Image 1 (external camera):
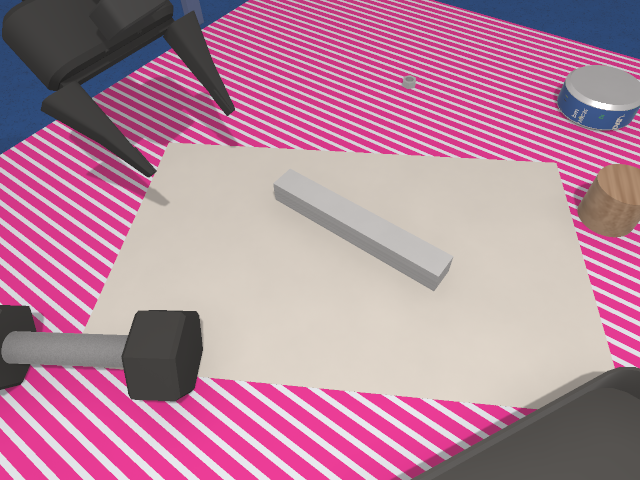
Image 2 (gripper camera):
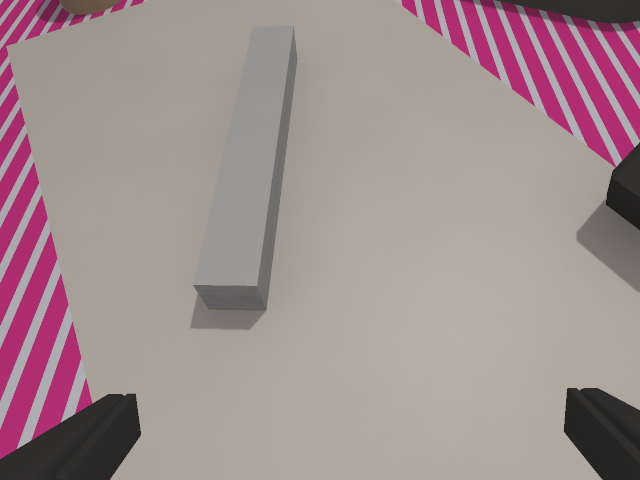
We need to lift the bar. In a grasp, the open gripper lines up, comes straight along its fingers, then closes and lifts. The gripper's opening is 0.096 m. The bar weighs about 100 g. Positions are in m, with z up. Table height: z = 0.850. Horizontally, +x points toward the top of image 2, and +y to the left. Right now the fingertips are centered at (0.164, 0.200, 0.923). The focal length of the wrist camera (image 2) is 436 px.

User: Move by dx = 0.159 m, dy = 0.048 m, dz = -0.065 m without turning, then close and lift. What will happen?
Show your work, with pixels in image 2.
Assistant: Open fingertips: (166, 143) and (337, 136)
Their height above the table: 0.009 m
Way in: clear.
The fingers overlap it by 0.027 m from their tips.
Width at the pads: 0.026 m
Once gripped, the pads press on it head-on.
Weight: about 100 g
Center of mass: (258, 143)
The pads can hold that.
Answer: It's held firmly, and lifts cleanly.

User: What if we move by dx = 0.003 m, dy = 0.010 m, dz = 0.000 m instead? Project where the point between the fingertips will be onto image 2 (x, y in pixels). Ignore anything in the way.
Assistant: (302, 397)

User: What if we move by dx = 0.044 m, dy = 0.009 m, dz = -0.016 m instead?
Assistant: (312, 274)

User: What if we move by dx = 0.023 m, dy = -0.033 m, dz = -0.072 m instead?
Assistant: (431, 391)

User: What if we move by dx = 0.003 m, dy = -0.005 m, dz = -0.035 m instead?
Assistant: (364, 428)

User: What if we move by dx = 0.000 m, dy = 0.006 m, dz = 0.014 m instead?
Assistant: (318, 396)

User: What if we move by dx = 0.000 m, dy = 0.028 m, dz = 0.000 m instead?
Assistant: (226, 413)
